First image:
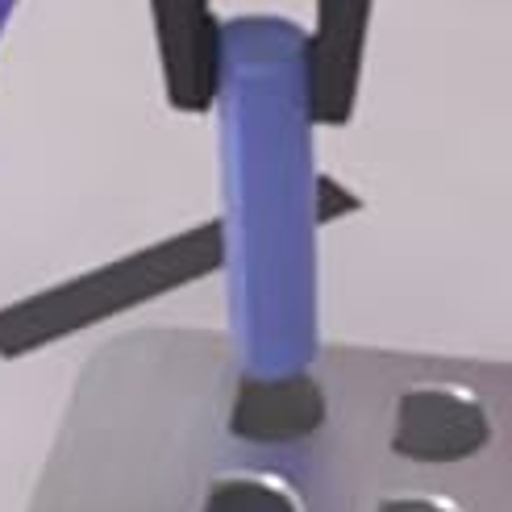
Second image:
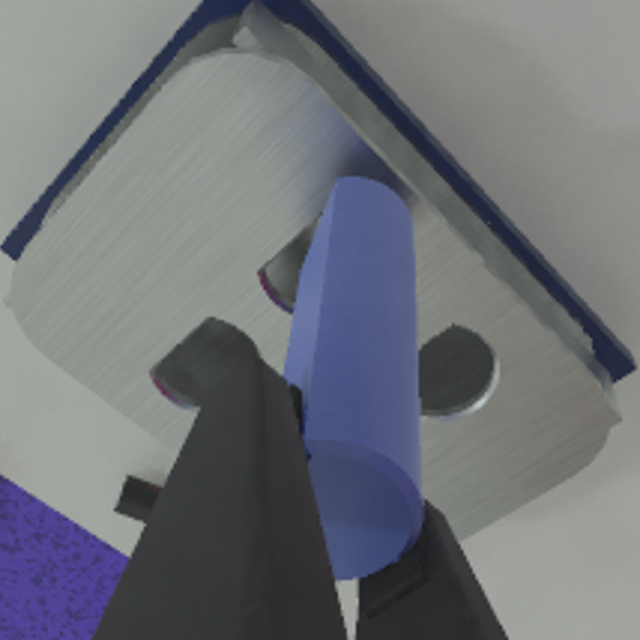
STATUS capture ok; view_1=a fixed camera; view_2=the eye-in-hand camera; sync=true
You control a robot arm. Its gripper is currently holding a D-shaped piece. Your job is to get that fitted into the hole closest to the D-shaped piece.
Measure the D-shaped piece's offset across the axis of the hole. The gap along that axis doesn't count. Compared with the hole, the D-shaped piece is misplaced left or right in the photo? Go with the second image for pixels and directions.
Right
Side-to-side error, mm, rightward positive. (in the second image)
4.8 mm
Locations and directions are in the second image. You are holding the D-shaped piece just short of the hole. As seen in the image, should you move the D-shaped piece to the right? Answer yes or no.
No
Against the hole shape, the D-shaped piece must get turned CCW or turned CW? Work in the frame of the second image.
CW
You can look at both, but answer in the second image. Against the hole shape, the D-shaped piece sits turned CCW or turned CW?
CCW
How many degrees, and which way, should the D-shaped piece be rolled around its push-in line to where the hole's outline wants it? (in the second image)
25° clockwise.
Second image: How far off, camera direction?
9.0 mm too close to the camera.
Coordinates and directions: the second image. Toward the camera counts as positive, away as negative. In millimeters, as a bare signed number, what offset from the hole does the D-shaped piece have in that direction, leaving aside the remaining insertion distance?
9.0
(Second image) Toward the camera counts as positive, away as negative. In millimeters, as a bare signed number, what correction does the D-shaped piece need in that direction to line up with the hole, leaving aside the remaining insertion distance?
-9.0
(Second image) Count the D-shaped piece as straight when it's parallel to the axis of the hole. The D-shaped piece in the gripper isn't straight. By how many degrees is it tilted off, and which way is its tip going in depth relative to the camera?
2°, tip away from the camera
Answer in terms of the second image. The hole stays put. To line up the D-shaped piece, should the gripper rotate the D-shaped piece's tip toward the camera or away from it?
Rotate the tip 2° toward the camera.
